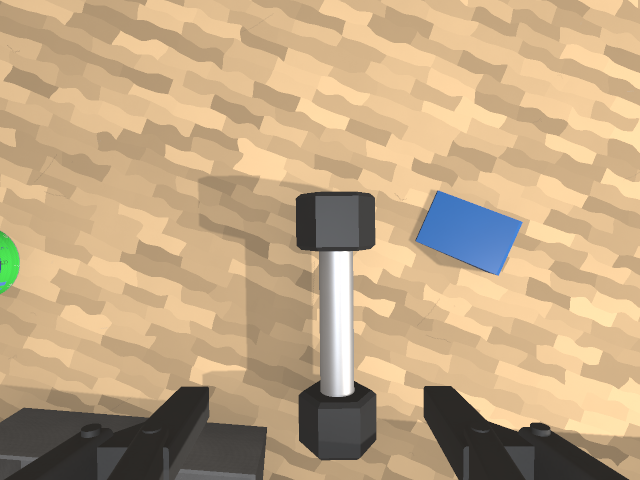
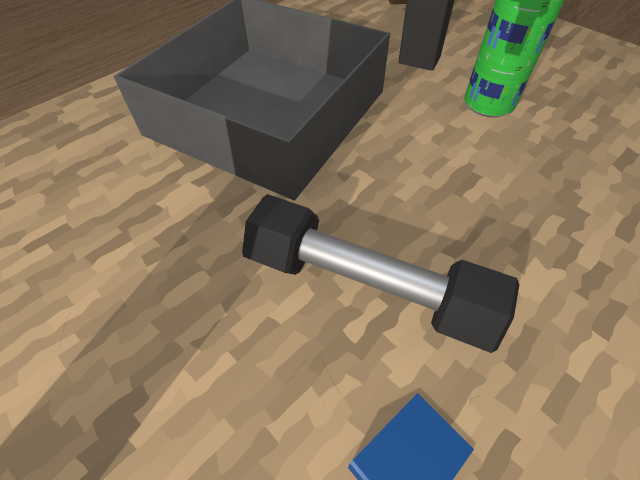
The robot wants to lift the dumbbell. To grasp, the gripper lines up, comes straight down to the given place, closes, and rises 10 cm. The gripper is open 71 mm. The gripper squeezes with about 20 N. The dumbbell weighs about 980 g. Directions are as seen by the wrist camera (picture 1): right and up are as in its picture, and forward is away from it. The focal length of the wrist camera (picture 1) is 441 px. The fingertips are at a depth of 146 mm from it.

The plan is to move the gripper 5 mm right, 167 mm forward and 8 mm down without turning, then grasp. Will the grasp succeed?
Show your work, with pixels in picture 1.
Open fingertips: (275, 326) and (375, 326)
Their height above the table: 22 mm
Way in: clear.
The fingers overlap it by 14 mm from their tips.
Width at the pads: 23 mm
Once gripped, the pads press on it head-on.
Weight: about 980 g
Center of mass: (336, 320), 5 mm horizontally from the middle of where it's gripped
The pads can hold that.
Answer: Yes
